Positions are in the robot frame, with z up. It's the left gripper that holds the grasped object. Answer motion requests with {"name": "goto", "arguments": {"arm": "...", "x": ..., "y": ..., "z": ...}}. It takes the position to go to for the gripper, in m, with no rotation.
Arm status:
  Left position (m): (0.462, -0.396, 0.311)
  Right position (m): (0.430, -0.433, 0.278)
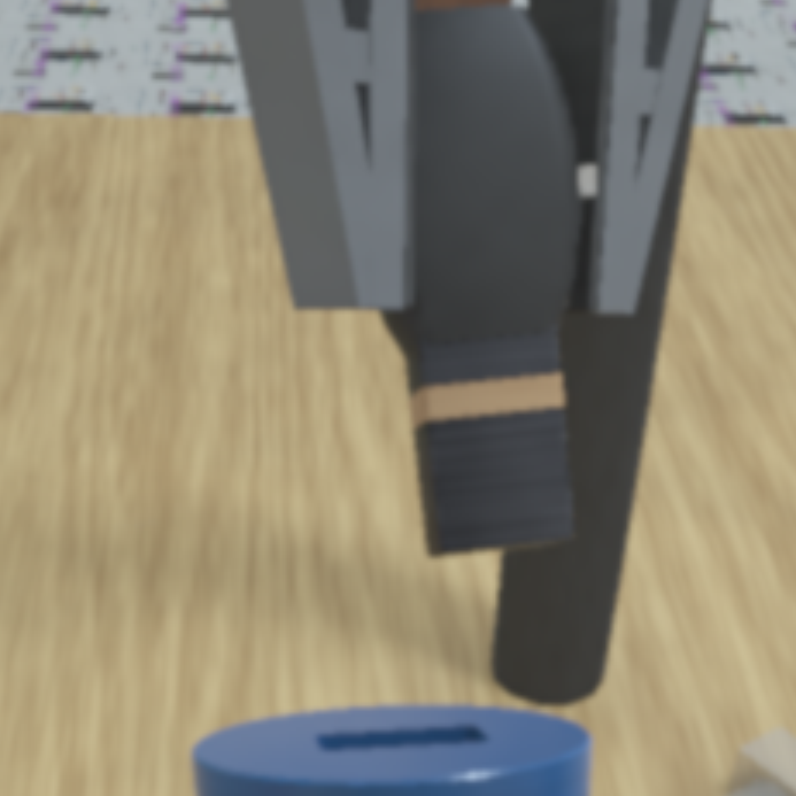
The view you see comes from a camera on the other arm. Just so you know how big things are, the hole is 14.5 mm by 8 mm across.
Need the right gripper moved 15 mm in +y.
{"name": "goto", "arguments": {"arm": "right", "x": 0.430, "y": -0.418, "z": 0.278}}
